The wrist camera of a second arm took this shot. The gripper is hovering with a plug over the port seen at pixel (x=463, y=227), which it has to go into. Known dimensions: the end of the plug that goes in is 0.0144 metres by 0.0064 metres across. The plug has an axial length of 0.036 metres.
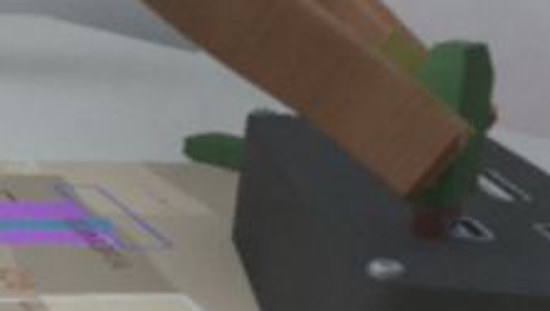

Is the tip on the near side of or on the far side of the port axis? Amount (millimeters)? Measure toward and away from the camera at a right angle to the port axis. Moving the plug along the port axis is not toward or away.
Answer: Can't tell exactly from this view: somewhere between 12.0 mm to the near side and 2.0 mm to the near side. I'd look again from closer, or from another side.

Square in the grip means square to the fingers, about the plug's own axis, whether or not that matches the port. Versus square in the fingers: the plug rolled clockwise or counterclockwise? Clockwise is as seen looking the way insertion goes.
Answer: clockwise

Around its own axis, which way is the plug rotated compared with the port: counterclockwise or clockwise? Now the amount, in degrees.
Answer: clockwise, 34°

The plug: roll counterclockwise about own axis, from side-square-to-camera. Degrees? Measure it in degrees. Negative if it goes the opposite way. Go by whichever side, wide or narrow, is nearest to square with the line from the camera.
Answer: -17

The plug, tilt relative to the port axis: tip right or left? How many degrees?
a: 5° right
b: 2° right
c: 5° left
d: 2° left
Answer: b

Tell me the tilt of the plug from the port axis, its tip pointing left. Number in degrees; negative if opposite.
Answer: -2

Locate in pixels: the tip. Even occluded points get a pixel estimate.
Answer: [434, 230]

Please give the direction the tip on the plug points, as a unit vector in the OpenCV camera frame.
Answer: [-0.04, 0.93, 0.35]

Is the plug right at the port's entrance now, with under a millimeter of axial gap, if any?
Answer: yes

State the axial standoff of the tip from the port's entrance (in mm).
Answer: 0.3 mm

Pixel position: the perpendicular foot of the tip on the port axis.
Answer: [464, 225]

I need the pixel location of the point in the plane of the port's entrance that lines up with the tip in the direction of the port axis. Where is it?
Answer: [433, 231]

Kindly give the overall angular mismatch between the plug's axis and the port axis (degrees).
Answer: 2°
